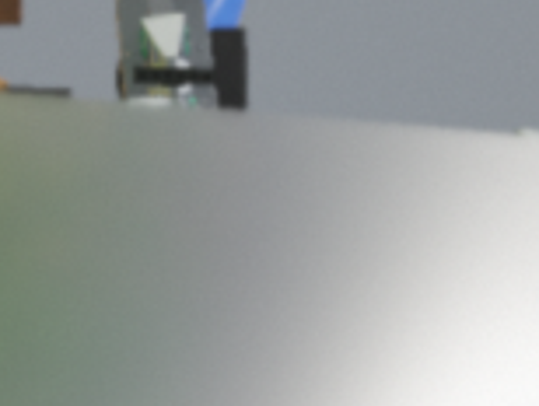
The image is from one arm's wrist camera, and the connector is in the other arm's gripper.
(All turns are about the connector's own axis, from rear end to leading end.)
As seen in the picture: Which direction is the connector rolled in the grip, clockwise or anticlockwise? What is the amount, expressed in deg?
7.7° clockwise

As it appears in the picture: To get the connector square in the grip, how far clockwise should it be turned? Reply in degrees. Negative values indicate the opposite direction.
-7.7

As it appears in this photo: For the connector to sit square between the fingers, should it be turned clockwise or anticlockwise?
Anticlockwise
